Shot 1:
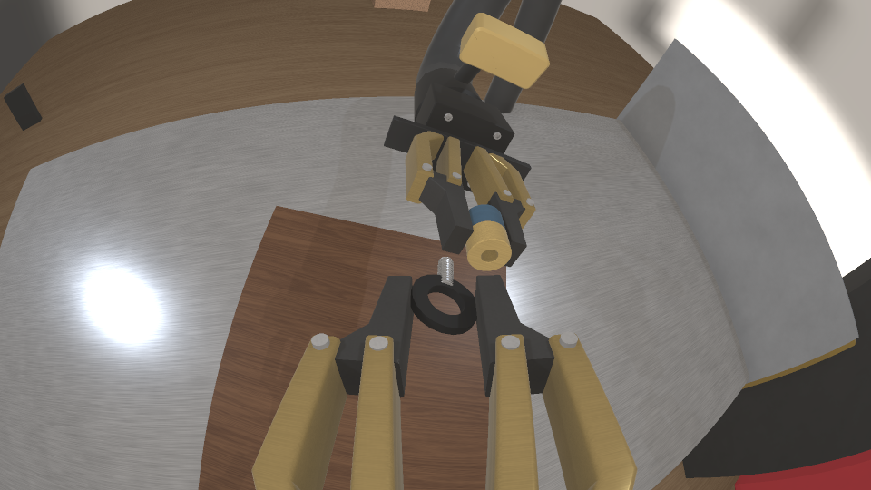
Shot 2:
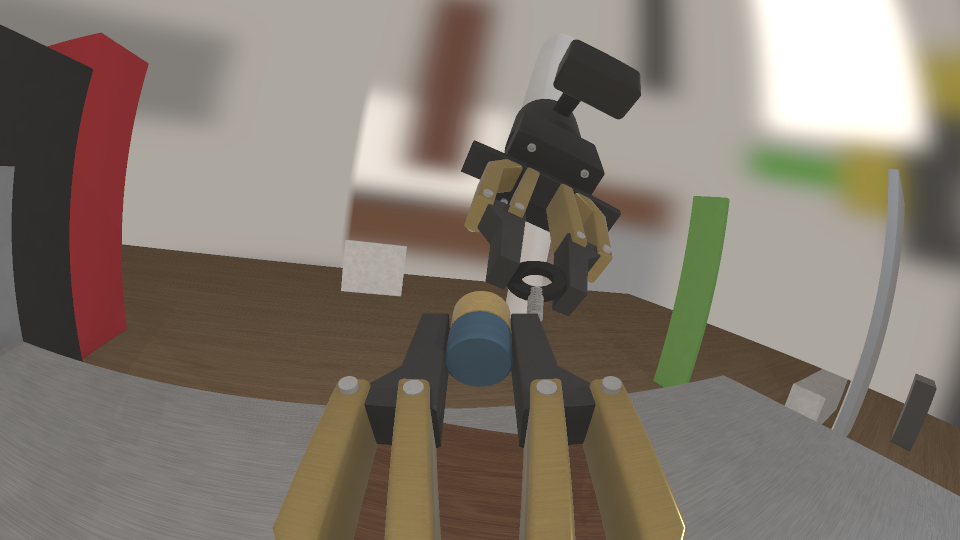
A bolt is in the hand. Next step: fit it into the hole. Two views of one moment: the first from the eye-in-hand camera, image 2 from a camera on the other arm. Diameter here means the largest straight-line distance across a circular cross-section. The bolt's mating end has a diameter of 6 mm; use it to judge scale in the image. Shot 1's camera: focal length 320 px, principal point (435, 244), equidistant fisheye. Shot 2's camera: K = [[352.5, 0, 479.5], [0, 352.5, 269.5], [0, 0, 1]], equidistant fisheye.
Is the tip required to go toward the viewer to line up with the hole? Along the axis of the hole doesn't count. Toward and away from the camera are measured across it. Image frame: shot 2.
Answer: Yes

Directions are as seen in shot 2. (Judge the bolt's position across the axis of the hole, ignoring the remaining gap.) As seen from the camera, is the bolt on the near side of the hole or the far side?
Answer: far

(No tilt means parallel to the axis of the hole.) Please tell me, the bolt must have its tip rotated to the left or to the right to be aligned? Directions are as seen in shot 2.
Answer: To the right.

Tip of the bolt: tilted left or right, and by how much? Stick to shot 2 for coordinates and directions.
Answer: Left by 7.6°

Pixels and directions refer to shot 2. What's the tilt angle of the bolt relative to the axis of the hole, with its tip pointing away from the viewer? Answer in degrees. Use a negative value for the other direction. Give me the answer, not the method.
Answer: 7.0
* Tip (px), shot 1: (445, 262)
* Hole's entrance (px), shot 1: (489, 256)
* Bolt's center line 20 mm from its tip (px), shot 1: (444, 297)
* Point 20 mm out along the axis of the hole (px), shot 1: (497, 294)
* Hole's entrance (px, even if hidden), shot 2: (481, 315)
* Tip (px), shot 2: (534, 318)
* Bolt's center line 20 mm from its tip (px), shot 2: (536, 284)
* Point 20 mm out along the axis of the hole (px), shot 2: (483, 286)
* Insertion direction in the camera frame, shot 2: [-0.04, 0.43, -0.90]
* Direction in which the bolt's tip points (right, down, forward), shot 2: [-0.16, 0.54, -0.82]
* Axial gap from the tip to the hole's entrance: 5.6 mm
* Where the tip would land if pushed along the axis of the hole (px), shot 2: (536, 327)
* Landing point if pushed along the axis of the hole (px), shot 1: (445, 252)
